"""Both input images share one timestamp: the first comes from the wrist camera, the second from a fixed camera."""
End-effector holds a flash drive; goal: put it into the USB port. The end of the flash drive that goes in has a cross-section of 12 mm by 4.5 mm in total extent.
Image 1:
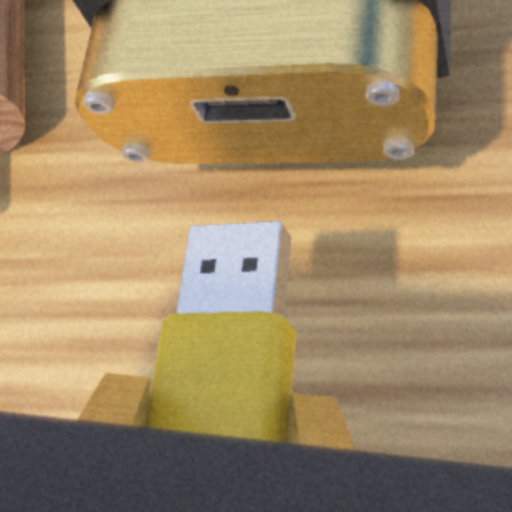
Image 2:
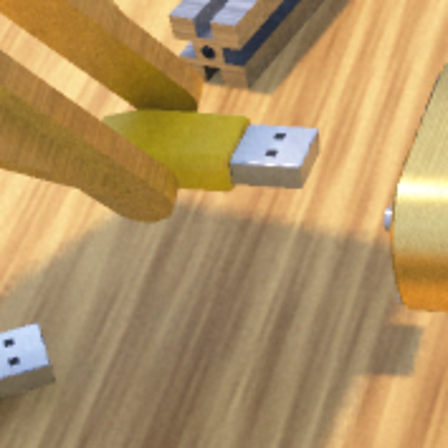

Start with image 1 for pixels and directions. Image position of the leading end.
x=240, y=230

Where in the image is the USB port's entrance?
x=242, y=110

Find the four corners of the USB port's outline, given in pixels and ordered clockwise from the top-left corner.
x=192, y=101, x=283, y=99, x=292, y=118, x=203, y=121

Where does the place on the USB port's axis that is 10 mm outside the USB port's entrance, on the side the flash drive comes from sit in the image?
x=233, y=176

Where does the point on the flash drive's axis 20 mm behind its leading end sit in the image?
x=220, y=391

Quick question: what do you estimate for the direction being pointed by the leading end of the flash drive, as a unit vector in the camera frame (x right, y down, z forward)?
[0.12, -0.84, 0.54]

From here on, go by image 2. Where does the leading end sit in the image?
x=310, y=158

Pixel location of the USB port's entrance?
x=426, y=165

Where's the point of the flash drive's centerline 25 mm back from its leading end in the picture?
x=164, y=148

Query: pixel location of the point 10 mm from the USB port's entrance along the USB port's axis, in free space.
x=367, y=162

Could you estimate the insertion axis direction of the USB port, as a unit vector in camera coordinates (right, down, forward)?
[0.98, 0.07, -0.20]

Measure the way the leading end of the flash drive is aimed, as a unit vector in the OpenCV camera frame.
[0.98, 0.09, -0.15]

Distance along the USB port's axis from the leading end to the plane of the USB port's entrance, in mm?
18.6 mm

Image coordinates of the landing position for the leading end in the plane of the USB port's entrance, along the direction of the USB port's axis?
x=420, y=163

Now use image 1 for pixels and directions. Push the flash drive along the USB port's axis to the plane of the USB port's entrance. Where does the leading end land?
x=257, y=100

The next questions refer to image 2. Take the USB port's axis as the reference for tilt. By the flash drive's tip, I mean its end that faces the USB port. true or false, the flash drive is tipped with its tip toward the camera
false

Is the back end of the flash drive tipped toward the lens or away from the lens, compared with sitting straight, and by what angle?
Toward the lens, 3°

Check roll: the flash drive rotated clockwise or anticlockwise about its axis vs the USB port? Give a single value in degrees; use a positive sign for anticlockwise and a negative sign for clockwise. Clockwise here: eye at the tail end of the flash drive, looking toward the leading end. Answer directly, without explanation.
5

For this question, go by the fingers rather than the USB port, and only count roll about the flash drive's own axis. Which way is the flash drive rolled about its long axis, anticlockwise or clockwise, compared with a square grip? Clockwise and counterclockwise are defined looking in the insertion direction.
anticlockwise

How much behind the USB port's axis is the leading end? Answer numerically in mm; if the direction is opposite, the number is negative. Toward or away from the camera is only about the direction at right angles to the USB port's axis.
-3.6

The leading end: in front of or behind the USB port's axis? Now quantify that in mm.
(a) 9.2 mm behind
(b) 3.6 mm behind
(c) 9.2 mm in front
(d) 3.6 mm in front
d

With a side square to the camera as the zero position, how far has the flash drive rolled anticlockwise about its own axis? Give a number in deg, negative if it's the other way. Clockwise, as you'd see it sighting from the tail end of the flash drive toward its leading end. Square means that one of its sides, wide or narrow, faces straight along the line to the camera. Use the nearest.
-33

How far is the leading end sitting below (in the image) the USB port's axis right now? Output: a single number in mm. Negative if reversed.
-0.2

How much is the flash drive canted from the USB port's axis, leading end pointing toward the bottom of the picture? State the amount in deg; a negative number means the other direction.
1
